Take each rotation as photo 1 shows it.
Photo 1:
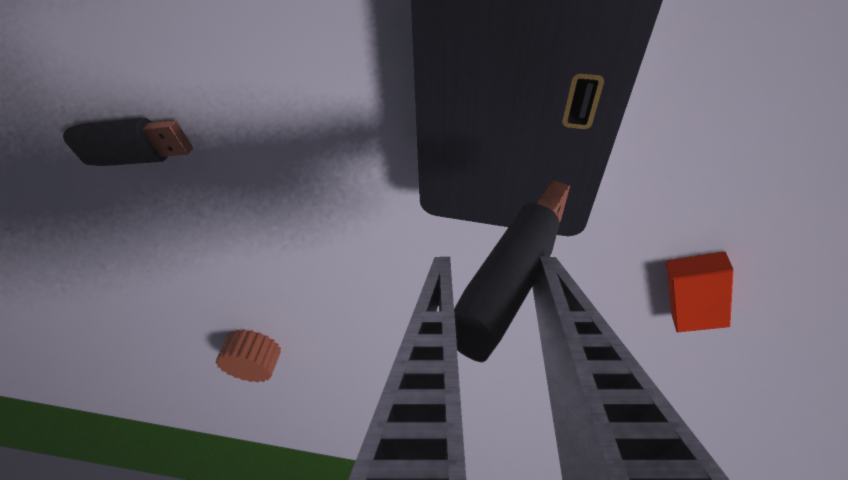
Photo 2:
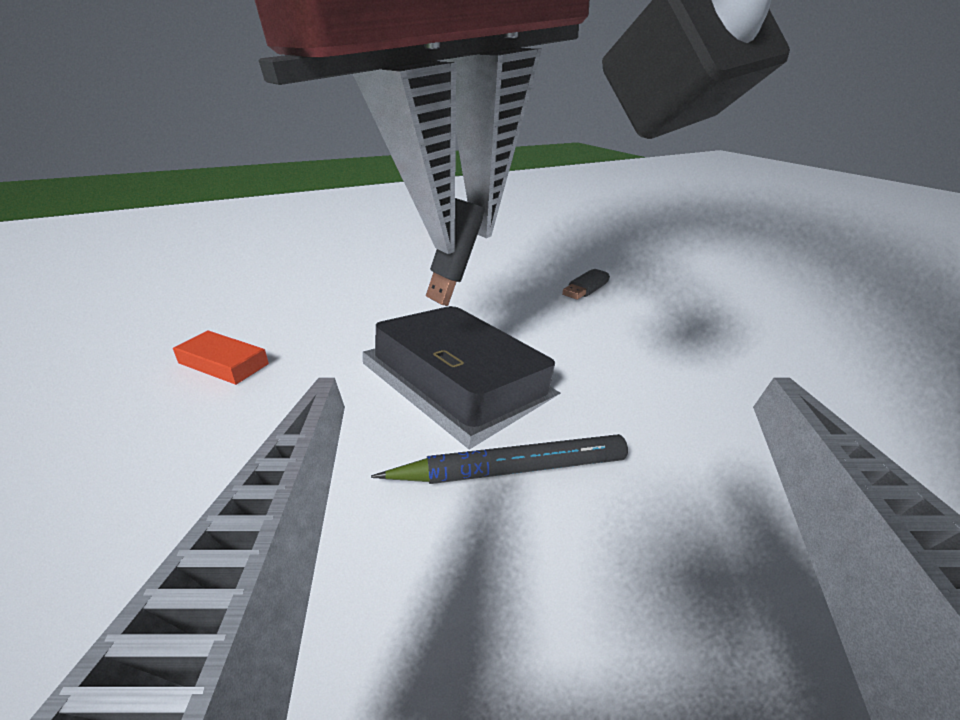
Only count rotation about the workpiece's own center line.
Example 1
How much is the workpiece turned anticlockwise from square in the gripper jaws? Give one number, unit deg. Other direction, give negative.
2
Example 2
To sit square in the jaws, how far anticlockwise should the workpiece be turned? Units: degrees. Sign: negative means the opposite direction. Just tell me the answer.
-2
